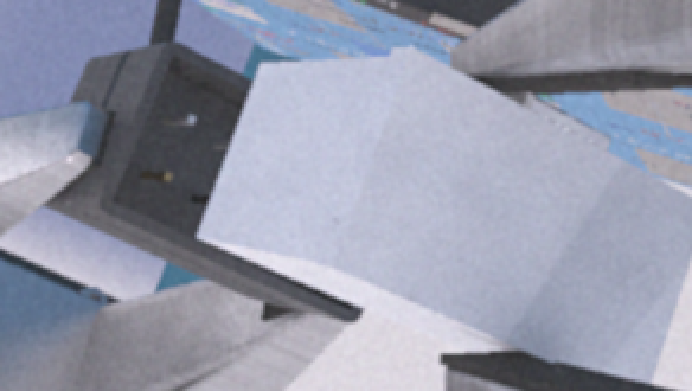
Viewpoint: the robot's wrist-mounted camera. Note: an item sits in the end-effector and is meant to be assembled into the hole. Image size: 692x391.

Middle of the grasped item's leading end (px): (360, 211)
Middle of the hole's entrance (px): (264, 185)
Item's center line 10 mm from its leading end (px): (440, 221)
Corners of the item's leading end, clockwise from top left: (258, 63), (508, 187), (454, 347), (194, 237)
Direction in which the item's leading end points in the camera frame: [-0.39, -0.04, 0.92]
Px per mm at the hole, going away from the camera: 9.3
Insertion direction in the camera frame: [-0.32, -0.01, 0.95]
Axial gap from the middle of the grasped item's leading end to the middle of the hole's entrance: 20 mm
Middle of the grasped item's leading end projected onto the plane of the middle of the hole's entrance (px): (251, 201)
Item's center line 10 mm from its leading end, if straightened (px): (431, 217)
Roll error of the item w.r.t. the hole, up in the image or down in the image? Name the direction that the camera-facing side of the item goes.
Down
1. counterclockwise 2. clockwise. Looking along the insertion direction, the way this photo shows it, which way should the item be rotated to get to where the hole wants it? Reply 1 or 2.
2
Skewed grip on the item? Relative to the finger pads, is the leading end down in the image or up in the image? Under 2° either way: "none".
none
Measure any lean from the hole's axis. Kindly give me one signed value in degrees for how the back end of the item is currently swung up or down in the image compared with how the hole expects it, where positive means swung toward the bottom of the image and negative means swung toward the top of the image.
+2°
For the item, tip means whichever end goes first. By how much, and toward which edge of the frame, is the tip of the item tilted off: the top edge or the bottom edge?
2° toward the top edge
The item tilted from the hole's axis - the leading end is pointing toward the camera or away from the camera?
Toward
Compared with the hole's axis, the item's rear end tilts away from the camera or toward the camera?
Away
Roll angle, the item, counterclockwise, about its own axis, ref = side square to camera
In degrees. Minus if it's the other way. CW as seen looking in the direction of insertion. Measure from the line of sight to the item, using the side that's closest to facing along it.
-14
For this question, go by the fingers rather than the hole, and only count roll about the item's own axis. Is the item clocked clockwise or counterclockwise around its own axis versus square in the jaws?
Clockwise
